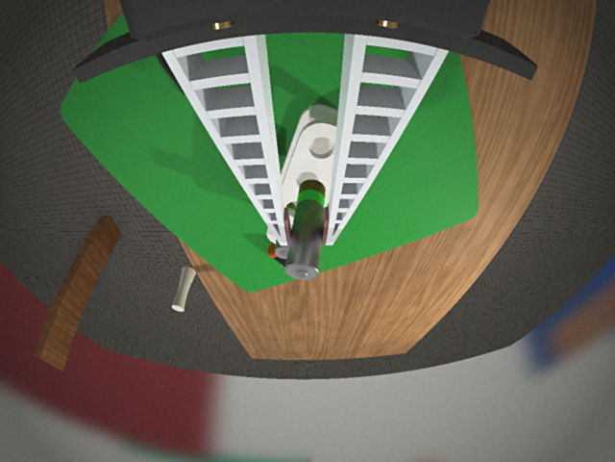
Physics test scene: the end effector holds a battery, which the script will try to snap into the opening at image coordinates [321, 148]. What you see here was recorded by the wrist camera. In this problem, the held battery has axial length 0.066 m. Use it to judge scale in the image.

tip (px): (312, 189)
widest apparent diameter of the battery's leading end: 26 px
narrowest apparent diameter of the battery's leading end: 19 px
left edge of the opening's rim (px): (309, 149)
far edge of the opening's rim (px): (322, 158)
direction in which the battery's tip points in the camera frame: [0.10, -0.78, 0.62]
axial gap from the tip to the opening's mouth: 33.0 mm
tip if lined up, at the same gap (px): (324, 171)
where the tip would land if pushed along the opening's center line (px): (311, 164)
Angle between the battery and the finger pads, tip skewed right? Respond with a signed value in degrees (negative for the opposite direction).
6
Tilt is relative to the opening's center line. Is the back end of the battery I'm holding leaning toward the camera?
No.
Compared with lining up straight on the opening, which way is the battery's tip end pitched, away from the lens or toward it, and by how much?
Toward the lens, 6°
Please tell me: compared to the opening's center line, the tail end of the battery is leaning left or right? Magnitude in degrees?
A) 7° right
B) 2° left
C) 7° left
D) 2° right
C
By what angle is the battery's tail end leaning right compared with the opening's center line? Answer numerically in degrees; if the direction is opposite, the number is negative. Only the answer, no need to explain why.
-7
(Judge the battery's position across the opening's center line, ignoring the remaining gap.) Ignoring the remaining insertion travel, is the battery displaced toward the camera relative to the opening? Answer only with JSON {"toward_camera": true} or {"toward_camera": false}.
{"toward_camera": false}
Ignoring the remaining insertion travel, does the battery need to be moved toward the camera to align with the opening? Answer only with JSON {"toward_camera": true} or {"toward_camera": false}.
{"toward_camera": true}
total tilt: 9°
